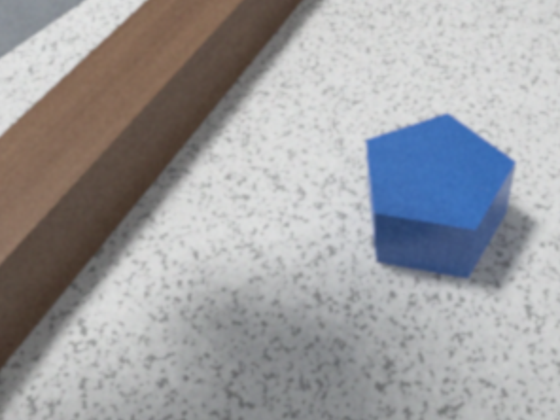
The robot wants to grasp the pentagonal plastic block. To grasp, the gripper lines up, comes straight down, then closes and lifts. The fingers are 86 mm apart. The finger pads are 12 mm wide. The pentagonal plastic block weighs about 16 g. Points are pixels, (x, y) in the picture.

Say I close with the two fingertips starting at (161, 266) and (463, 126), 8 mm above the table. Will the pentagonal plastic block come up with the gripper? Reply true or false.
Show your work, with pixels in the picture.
Way in: clear.
The fingers overlap it by 12 mm from their tips.
They meet a corner or a slope.
That's too steep for friction to hold.
Answer: false
